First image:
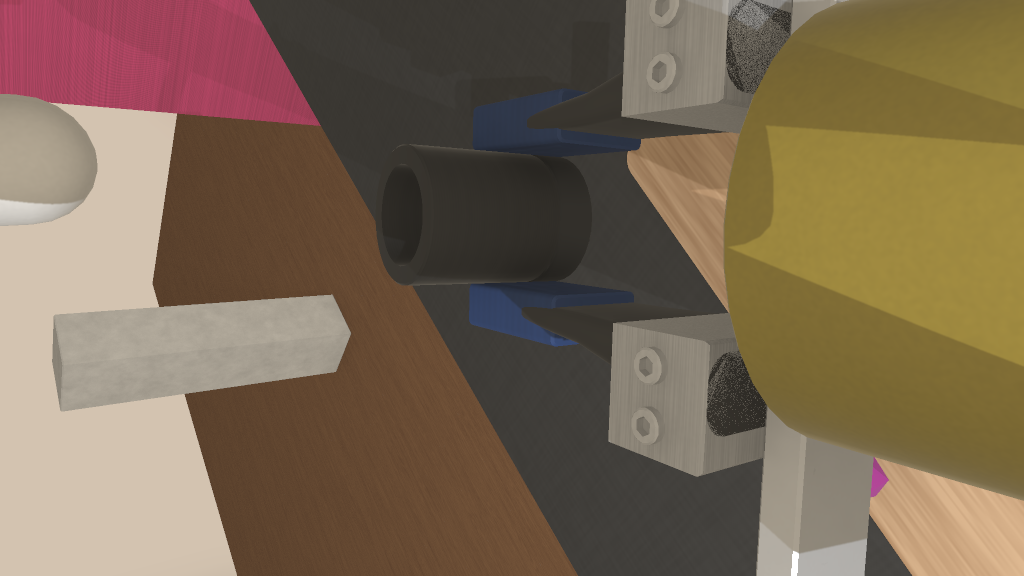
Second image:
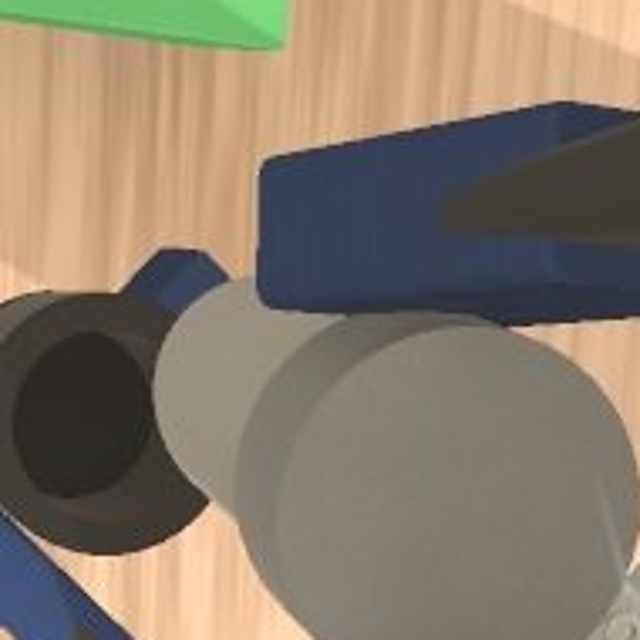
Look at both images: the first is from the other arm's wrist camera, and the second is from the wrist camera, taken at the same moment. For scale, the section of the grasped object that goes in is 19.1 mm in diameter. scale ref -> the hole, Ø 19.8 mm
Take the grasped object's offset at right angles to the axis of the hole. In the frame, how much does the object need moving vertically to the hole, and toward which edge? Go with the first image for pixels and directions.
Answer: 7 mm, toward the bottom edge
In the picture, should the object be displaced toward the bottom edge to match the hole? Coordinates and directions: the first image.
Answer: Yes
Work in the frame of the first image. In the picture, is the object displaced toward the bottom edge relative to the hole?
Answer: No
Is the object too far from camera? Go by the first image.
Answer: Yes
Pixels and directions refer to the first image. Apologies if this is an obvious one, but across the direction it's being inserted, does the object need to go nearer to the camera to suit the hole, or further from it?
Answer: nearer
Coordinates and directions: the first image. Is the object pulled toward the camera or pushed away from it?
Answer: pushed
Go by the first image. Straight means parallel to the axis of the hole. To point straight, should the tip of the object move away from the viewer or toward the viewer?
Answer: toward
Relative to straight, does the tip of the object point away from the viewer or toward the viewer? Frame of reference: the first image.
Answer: away
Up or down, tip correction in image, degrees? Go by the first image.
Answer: Down 4°
